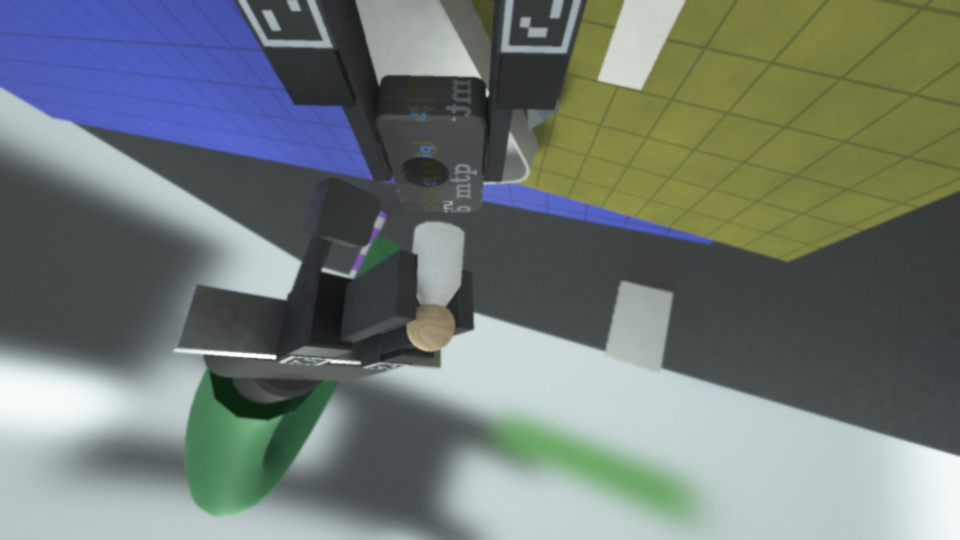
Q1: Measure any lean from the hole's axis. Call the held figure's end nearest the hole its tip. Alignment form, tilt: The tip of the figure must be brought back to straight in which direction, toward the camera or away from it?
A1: The tip must be brought back 5° away from the camera.
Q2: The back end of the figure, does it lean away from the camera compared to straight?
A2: Yes
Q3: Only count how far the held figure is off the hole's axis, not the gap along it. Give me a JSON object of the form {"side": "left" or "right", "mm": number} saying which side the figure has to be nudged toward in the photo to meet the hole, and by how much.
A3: {"side": "left", "mm": 6.2}
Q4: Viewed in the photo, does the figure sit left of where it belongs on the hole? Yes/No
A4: No
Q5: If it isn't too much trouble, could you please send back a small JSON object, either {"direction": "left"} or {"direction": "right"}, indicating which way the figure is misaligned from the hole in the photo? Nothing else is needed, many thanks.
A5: {"direction": "right"}
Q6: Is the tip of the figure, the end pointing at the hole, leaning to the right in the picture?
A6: Yes
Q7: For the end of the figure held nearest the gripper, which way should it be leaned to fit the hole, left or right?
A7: right
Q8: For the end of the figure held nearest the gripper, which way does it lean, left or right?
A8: left
